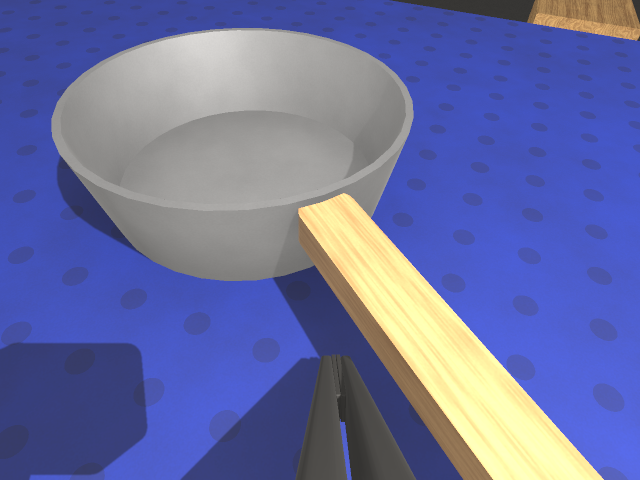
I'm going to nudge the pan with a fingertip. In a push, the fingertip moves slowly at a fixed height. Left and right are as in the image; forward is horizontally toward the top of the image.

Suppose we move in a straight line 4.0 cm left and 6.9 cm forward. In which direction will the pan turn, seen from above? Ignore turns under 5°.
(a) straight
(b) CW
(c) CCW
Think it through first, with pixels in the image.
The push goes from [335, 365] to [244, 223].
In the image, it goes mostly up.
The center of mass is at [252, 161]. Projected to the push's height, it's at [253, 167].
The push's line passes left of the center of mass.
Pushing up, left of the center of mass, turns it clockwise.
Answer: b

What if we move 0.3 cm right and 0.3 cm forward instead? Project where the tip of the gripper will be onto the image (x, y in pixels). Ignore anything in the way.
[344, 357]
